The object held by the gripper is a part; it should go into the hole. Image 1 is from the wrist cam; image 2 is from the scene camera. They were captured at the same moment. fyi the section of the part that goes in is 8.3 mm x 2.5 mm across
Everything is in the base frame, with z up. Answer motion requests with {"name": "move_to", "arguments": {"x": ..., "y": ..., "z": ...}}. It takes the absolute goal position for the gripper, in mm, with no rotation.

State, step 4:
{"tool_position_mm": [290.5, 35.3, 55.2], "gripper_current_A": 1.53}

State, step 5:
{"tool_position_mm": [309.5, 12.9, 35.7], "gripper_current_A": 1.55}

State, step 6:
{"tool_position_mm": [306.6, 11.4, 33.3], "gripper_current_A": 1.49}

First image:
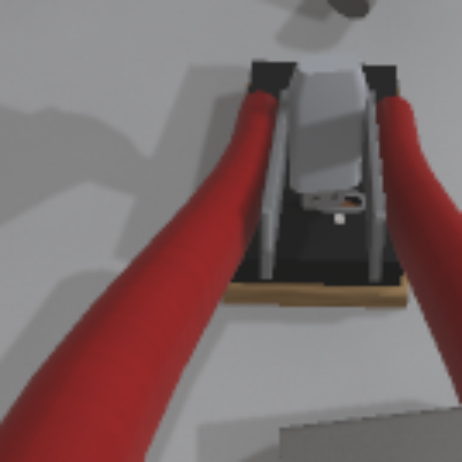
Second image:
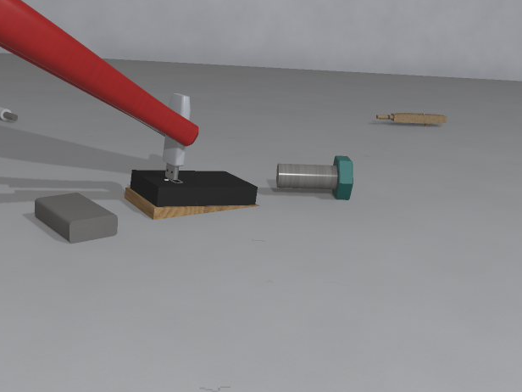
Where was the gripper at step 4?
[290.5, 35.3, 55.2]

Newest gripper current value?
1.49 A
